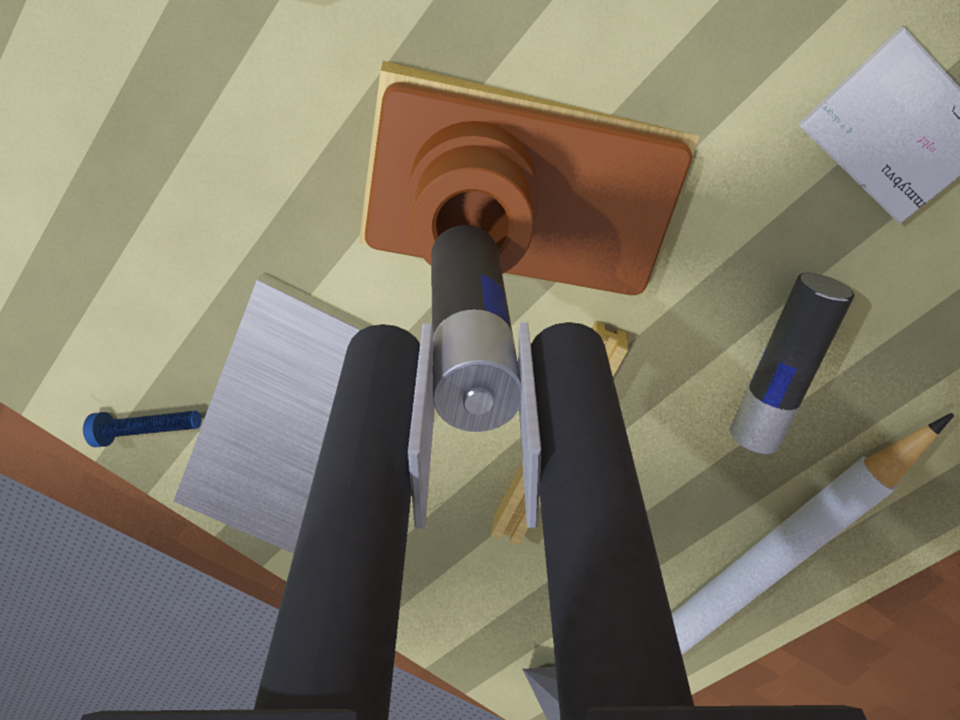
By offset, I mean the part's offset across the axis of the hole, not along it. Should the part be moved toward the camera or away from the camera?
toward the camera
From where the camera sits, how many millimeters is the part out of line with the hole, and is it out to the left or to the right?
1.5 mm, to the left
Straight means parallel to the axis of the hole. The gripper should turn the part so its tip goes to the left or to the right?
So the tip goes to the right.
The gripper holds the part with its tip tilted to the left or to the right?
The tip is tilted to the left.
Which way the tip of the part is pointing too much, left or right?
It points too much to the left.
